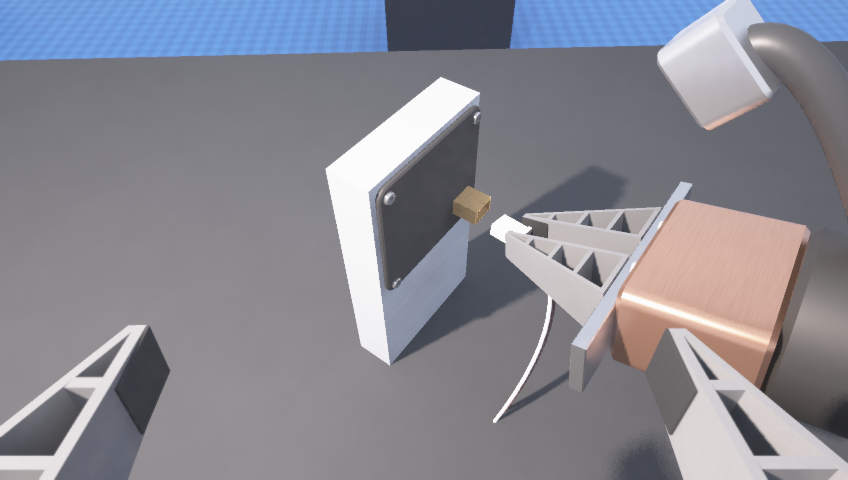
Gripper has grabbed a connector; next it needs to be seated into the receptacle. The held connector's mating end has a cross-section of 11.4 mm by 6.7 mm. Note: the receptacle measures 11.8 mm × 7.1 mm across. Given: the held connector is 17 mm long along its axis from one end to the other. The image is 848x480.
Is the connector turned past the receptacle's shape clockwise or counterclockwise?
clockwise
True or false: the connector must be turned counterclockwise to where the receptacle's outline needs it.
True
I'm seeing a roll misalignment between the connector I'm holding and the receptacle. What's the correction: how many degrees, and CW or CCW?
8° CCW
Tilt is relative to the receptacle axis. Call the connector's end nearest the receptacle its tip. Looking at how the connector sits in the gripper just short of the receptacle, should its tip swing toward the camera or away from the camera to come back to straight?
Its tip should swing 5° toward the camera.
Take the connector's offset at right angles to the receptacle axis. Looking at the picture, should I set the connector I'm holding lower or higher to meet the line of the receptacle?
higher
